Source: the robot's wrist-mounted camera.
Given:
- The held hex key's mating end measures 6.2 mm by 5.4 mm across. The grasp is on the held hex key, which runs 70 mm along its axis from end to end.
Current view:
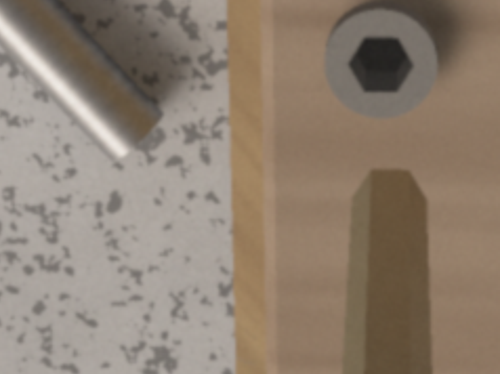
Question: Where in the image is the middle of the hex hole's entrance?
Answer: (380, 64)
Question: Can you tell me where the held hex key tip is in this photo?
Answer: (389, 196)
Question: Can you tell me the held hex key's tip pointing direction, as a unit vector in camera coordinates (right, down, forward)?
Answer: [-0.04, -0.50, 0.86]
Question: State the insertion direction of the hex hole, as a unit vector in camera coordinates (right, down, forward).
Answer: [-0.04, -0.42, 0.91]
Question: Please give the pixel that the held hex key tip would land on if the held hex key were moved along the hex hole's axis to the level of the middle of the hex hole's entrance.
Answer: (393, 63)
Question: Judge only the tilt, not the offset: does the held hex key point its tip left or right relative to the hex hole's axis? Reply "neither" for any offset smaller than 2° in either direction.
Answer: neither
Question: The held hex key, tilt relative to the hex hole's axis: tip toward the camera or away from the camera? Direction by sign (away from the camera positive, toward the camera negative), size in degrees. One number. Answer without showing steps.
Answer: -5
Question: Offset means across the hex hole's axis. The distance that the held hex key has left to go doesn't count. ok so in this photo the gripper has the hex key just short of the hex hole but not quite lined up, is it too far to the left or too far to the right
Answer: too far to the right
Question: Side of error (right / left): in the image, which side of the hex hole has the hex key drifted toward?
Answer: Right
